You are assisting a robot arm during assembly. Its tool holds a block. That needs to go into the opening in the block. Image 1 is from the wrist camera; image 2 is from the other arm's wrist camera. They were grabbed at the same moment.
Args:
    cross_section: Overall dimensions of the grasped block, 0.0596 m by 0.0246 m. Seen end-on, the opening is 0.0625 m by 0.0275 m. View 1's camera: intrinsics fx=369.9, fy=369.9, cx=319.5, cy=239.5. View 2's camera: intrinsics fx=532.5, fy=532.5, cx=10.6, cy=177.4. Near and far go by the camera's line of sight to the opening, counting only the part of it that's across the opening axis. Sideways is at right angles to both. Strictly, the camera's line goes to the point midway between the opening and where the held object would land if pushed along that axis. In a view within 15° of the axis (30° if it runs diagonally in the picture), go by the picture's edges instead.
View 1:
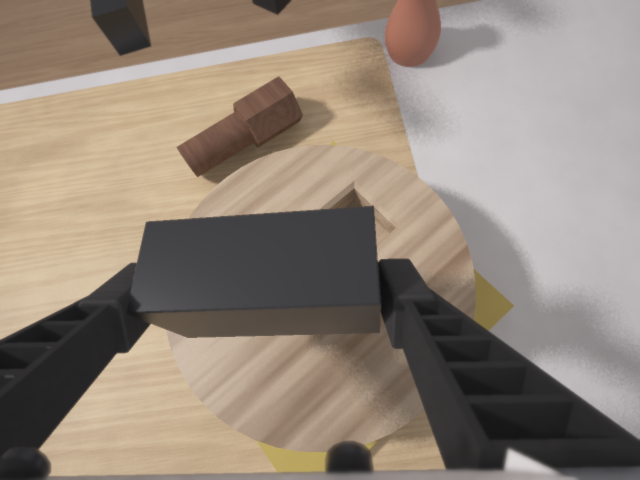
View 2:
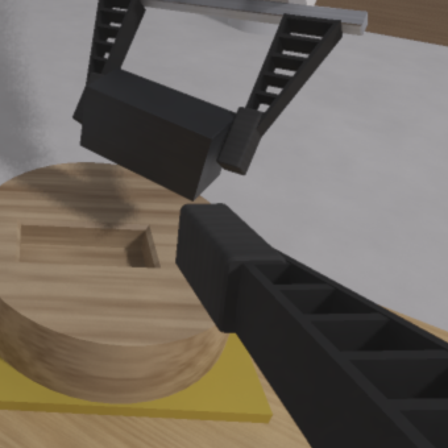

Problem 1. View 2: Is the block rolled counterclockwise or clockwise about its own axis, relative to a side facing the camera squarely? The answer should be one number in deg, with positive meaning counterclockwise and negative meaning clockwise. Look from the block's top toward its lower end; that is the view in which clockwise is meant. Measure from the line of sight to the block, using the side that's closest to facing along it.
-25
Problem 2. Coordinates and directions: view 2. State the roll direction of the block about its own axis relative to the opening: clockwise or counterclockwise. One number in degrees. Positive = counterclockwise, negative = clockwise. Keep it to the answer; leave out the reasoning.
-40
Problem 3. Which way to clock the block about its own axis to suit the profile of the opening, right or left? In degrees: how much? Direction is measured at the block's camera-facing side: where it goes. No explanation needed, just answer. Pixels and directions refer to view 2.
right, 40°
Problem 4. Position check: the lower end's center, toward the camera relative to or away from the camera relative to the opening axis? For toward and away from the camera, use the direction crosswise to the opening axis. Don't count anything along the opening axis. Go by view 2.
away
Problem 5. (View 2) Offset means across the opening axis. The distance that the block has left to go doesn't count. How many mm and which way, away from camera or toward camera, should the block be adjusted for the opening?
21 mm toward the camera.
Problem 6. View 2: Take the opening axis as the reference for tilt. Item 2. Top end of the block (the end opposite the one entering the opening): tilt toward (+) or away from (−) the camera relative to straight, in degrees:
5°
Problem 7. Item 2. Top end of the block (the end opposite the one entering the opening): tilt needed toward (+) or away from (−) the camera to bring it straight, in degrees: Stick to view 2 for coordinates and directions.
-5°
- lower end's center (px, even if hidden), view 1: [282, 296]
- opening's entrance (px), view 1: [322, 249]
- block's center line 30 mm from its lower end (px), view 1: [254, 262]
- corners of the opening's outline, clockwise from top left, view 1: [248, 273], [354, 186], [396, 226], [287, 320]
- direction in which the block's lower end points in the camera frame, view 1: [0.14, 0.41, 0.90]
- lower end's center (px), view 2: [147, 160]
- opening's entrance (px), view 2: [85, 242]
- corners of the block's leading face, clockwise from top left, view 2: [80, 146], [109, 126], [218, 176], [192, 201]
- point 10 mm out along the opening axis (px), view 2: [87, 226]
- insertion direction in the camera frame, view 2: [-0.02, 0.83, 0.56]
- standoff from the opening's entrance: 38 mm
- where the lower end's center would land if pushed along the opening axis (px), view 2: [134, 224]
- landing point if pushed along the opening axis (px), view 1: [299, 315]
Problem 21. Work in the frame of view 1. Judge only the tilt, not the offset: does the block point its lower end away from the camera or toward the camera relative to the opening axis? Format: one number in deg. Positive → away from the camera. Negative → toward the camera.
-5
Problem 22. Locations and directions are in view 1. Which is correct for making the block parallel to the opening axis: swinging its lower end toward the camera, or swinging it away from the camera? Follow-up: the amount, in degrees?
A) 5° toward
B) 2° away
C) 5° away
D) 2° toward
C
